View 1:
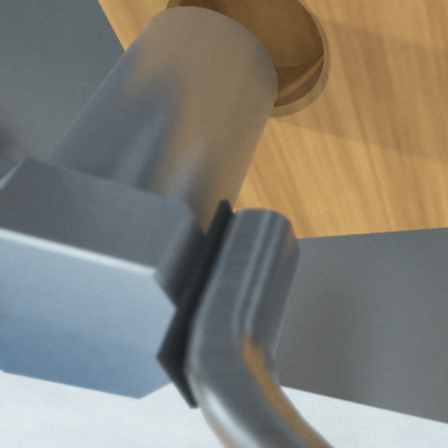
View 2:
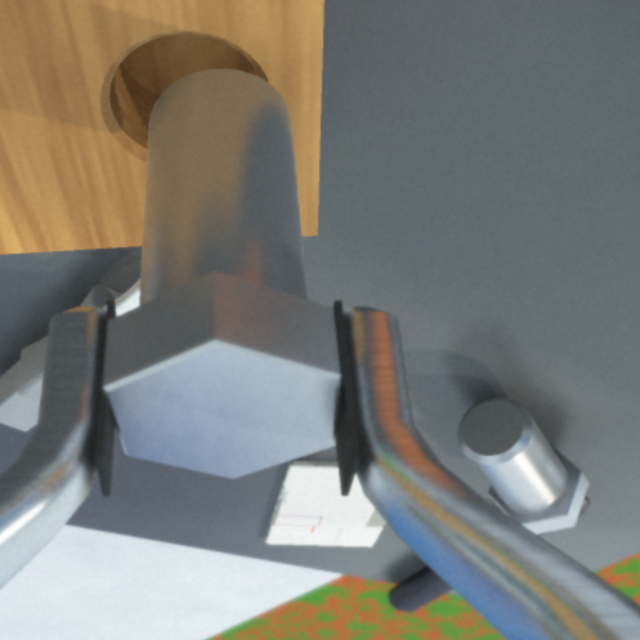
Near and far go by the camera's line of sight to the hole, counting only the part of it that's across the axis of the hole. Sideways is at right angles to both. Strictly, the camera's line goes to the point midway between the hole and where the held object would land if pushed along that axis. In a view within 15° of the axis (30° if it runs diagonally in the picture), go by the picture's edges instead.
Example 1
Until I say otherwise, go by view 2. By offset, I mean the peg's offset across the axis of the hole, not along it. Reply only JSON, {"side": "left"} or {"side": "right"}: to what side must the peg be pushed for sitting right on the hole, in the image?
{"side": "left"}
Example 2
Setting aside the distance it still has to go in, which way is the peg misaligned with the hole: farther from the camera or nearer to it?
Nearer
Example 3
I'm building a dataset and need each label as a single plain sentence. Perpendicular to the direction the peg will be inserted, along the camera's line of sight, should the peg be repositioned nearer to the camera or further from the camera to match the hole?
It should be repositioned further from the camera.
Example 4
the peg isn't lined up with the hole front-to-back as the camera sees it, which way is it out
forward, toward the camera
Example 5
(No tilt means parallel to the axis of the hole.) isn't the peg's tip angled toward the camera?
no
